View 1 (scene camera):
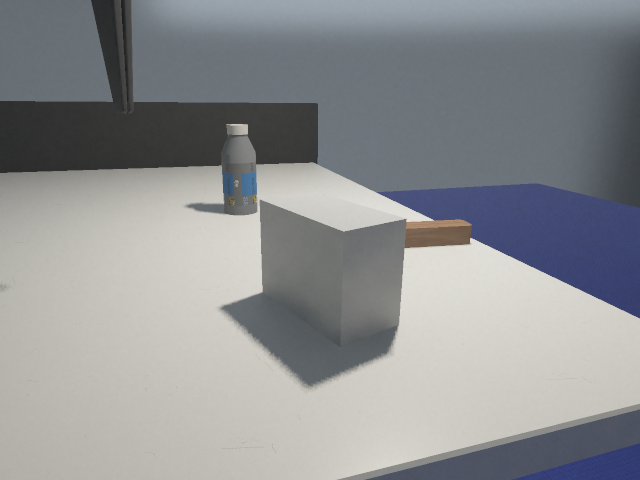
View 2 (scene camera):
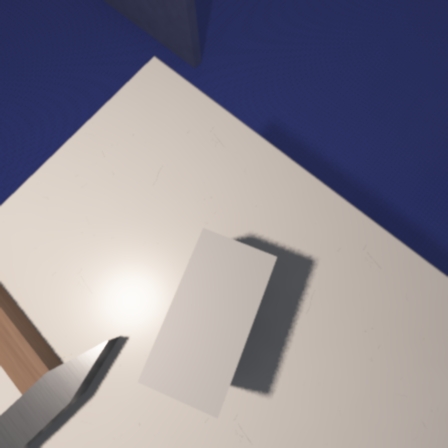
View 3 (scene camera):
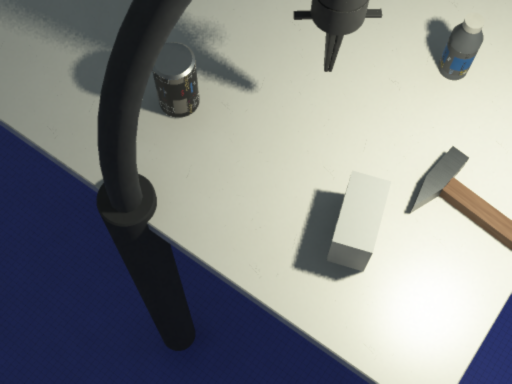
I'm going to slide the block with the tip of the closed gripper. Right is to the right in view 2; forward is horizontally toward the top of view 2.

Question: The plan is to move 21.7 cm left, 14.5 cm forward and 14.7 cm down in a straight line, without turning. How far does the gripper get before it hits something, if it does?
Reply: About 24.6 cm
